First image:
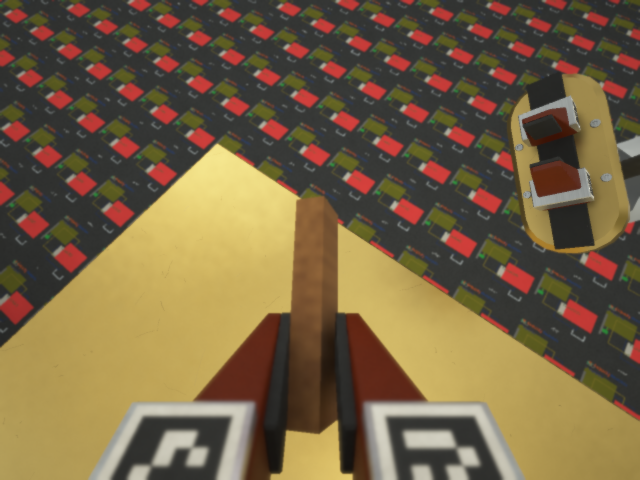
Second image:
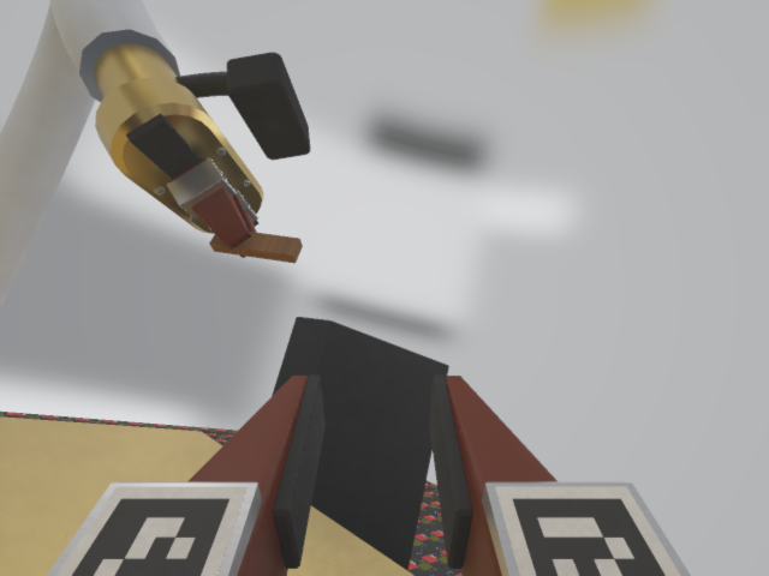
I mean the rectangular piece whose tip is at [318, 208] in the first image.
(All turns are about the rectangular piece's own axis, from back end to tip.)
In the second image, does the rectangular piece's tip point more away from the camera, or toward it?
Toward

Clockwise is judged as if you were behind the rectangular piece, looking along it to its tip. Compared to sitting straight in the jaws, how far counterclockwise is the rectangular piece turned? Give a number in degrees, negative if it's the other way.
19
